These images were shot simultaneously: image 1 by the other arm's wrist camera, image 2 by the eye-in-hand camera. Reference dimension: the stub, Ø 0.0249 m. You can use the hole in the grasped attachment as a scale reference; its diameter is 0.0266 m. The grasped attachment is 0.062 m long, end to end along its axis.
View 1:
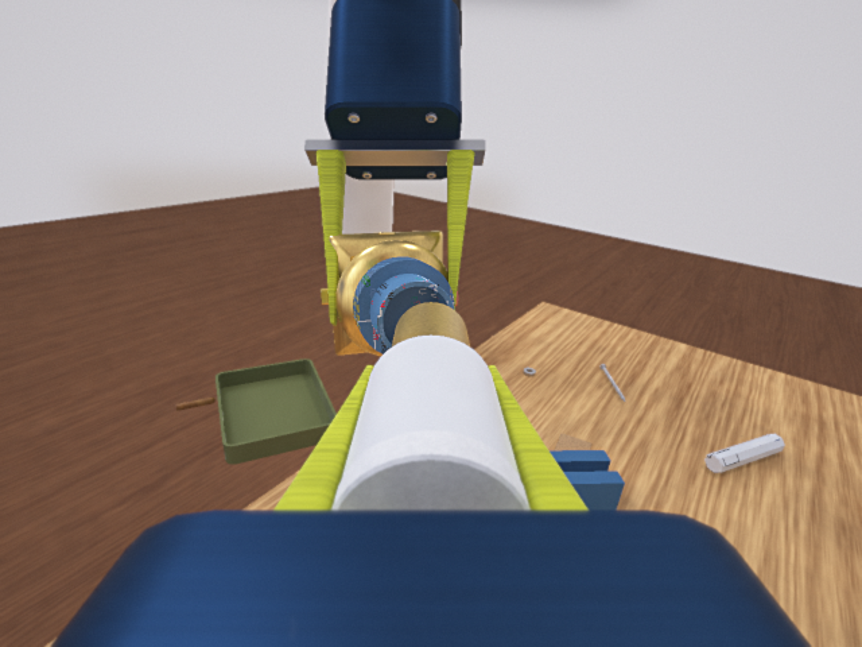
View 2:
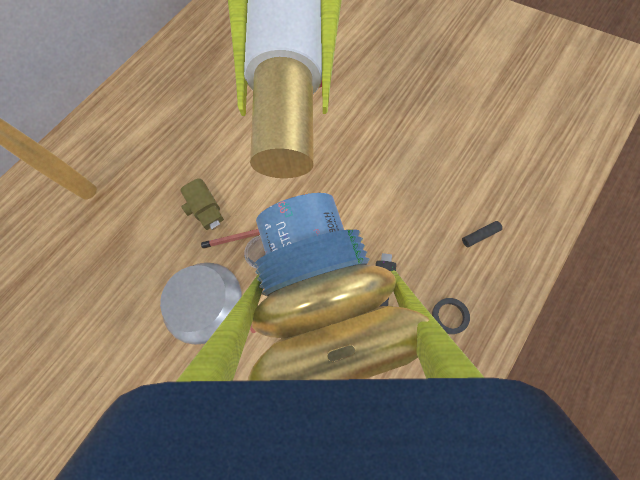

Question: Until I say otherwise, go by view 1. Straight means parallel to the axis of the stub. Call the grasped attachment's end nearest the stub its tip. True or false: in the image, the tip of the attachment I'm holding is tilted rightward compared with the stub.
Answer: True

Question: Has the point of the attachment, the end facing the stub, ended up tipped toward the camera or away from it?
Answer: Toward the camera

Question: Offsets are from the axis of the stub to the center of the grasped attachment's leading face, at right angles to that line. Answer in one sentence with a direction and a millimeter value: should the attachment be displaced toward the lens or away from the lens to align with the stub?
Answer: It should be displaced 0.9 mm toward the lens.

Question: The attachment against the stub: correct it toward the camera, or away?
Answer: toward the camera

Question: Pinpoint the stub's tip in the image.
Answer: (430, 337)

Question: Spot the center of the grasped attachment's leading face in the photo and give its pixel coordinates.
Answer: (417, 320)

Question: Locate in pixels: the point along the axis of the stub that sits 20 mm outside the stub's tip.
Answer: (430, 318)

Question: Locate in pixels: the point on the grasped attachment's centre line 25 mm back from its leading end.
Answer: (402, 305)

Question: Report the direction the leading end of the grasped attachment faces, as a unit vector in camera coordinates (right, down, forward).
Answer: [0.29, 0.26, -0.92]

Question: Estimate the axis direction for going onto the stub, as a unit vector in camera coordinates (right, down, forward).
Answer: [0.00, 0.34, -0.94]

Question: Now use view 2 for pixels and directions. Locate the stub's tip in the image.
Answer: (282, 164)

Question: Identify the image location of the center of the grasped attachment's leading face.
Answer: (295, 210)

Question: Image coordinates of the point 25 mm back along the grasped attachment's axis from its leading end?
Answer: (314, 271)

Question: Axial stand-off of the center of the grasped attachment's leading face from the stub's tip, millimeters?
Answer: 18.9 mm

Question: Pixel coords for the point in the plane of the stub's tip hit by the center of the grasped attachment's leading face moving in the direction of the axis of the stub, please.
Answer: (295, 165)

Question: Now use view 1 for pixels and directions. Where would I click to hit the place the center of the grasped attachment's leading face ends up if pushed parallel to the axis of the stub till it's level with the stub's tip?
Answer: (415, 339)

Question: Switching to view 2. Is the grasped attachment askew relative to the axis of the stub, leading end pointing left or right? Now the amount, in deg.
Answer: 17° left

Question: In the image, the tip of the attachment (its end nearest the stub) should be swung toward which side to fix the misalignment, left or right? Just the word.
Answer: right
